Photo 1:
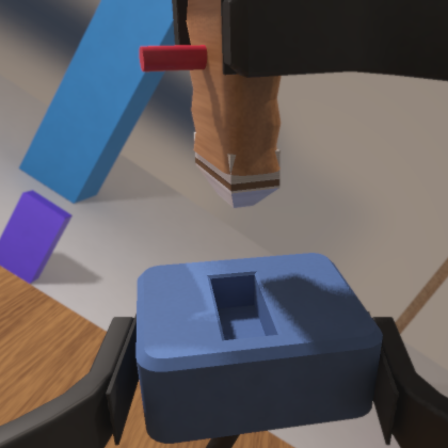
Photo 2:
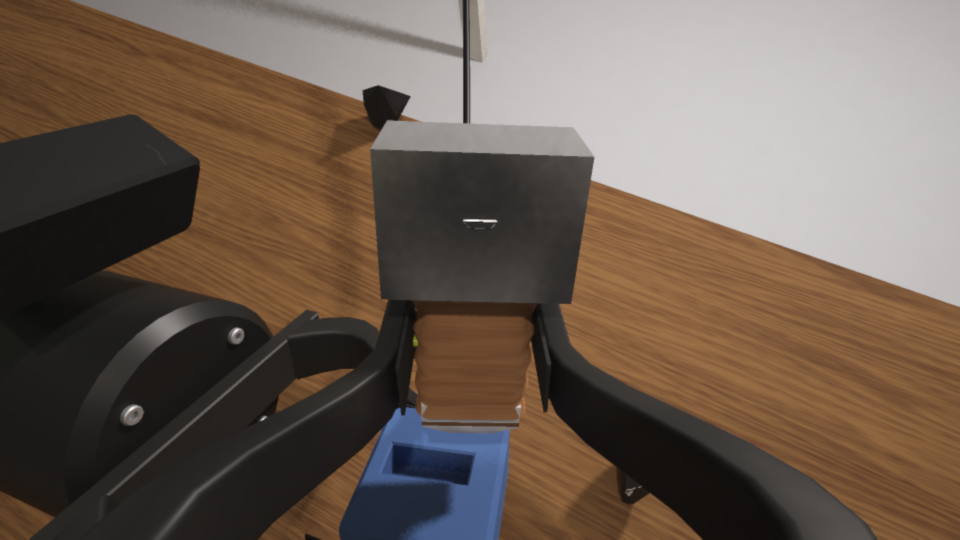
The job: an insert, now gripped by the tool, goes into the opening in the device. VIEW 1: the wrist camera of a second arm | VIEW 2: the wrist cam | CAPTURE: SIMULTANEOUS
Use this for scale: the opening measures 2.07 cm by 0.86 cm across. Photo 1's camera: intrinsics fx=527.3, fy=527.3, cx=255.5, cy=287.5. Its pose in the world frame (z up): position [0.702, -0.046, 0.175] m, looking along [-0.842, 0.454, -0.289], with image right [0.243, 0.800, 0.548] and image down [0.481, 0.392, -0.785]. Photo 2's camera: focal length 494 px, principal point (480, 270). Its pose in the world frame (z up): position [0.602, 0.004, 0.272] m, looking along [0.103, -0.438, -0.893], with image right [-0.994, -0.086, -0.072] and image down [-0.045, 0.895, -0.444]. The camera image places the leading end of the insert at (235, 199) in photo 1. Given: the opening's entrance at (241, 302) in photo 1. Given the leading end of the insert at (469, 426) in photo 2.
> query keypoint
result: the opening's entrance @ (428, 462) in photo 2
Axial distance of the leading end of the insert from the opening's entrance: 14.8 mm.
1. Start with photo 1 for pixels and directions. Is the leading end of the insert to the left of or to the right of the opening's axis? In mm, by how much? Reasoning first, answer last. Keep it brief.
Tip at (235, 199), opening at (241, 302)
Gap along the axis ≈ 14.8 mm
Pushed straight in, it lands at (236, 273)
Its miss has a component of 4.4 px to the left
Scale that way ≈ 5.45 px/mm
Offset = 4.4 / 5.45 = 0.8 mm
Answer: Left, 0.8 mm
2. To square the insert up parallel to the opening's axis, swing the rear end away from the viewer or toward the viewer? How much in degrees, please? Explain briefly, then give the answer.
If it were straight, the insert would be seen about 70° from end-on
It's seen about 73° from end-on
Its rear end leans 73 - 70 = 3° away from the viewer, so its tip points toward the viewer
Answer: Toward, 3°
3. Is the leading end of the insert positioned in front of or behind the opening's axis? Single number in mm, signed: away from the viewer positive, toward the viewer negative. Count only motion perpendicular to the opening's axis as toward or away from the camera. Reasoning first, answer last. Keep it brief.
Photo 1: tip at (235, 199), opening at (241, 302)
Photo 2: tip at (469, 426), opening at (428, 462)
Let g be the gap along the axis, d the offset away from photo 1's camera, and s the offset to the right in photo 1
s ≈ -0.8 mm
In photo 1 it looks 18.3 mm out along the axis: 0.86 g + 0.52 d = 18.3
In photo 2 it looks 9.9 mm across the axis (right is positive): 0.88 d - 0.47 s = 9.9
Solving: g = 14.7 mm, d = 10.8 mm
Answer: 10.8
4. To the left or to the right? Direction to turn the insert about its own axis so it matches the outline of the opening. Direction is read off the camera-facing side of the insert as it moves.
Left
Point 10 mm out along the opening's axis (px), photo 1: (240, 250)
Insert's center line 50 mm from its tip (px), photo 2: (478, 221)
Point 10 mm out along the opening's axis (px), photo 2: (425, 433)
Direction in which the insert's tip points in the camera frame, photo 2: [-0.04, 0.86, 0.50]
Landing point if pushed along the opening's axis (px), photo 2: (471, 471)
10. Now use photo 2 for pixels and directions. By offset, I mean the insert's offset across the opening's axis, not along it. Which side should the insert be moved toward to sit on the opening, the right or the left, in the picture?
left
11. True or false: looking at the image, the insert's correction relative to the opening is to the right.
False
